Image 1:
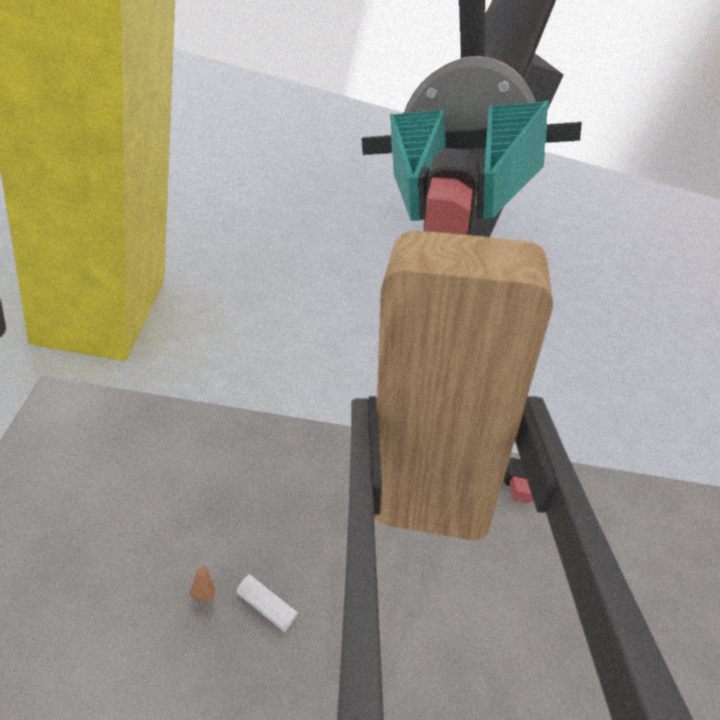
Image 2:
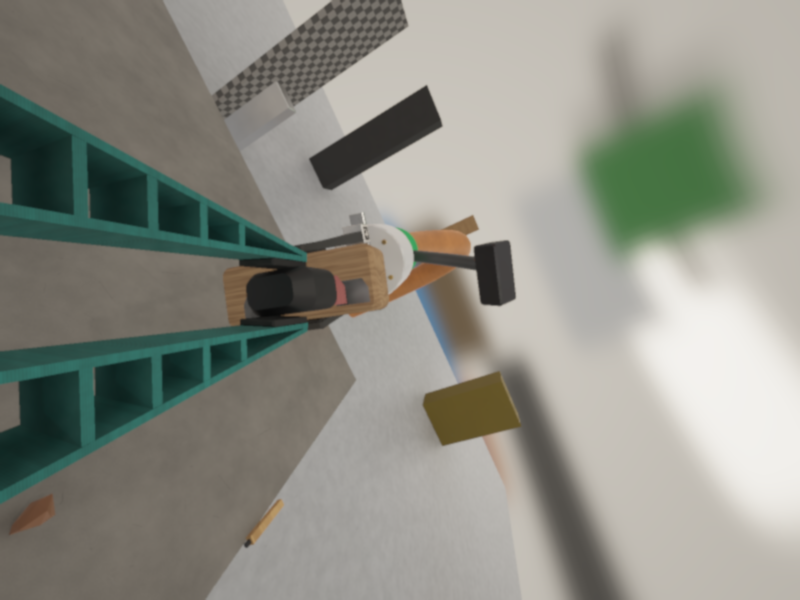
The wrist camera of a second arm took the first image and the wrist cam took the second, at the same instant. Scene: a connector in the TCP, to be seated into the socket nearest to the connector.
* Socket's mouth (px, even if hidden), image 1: [437, 279]
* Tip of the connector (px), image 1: [445, 230]
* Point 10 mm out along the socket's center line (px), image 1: [440, 259]
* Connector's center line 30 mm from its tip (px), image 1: [452, 188]
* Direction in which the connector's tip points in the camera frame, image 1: [-0.20, 0.63, -0.75]
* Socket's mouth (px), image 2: [351, 291]
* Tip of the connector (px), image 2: [325, 291]
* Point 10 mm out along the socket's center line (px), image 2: [343, 291]
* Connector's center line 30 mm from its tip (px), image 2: [283, 292]
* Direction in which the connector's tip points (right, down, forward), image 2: [0.23, -0.03, 0.97]
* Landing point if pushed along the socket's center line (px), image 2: [350, 291]
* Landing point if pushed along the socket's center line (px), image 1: [437, 280]
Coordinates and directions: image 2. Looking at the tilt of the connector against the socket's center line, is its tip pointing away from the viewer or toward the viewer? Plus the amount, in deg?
0°
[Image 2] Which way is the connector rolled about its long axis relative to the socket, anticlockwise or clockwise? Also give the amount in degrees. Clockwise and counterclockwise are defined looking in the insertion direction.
0°
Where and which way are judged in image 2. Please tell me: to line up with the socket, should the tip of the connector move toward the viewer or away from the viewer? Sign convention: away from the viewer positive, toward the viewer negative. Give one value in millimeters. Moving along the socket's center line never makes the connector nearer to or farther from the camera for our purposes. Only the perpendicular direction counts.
0
